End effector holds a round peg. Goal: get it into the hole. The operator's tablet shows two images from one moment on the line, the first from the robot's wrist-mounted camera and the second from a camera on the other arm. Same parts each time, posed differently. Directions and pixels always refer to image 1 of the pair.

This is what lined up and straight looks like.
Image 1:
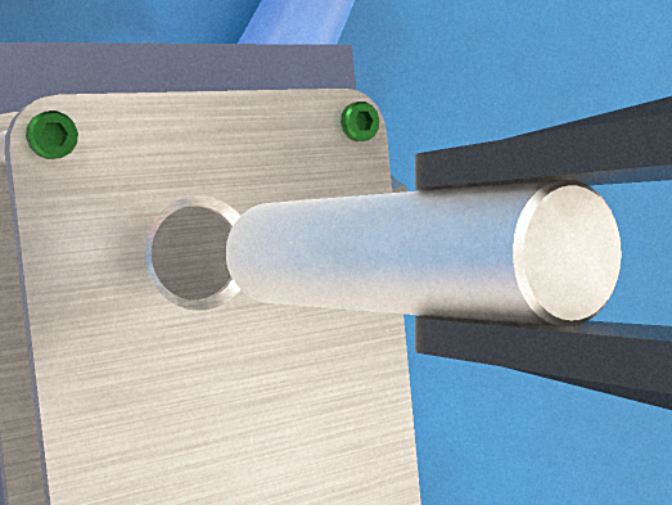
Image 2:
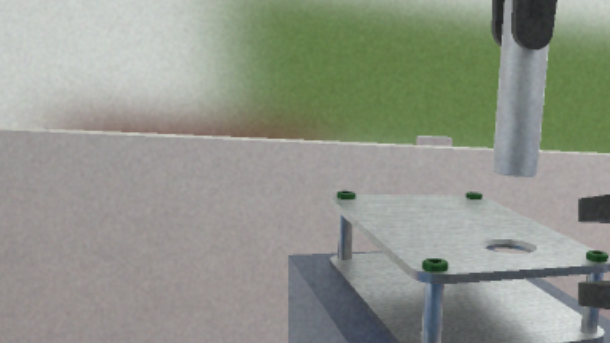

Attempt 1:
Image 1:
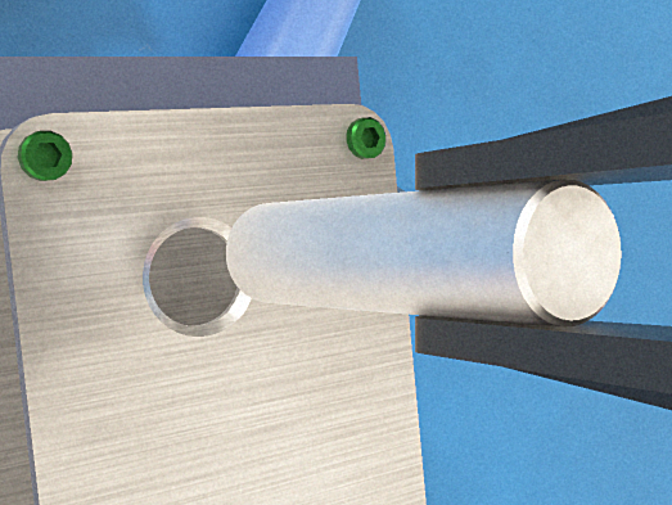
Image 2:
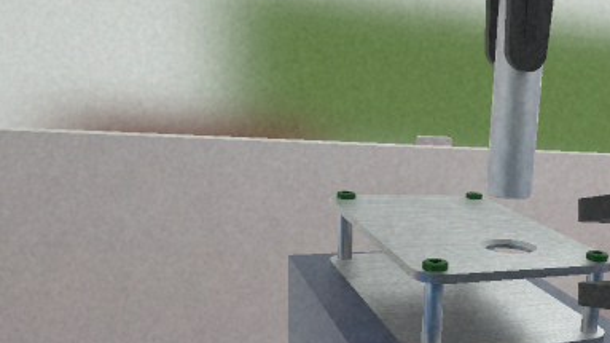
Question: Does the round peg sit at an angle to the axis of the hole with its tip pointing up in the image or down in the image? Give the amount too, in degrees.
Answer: 0.0°
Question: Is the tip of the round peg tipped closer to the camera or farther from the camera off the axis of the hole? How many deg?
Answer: 0.0°
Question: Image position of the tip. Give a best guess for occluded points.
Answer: (269, 253)
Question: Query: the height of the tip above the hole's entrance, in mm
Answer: 15.9 mm
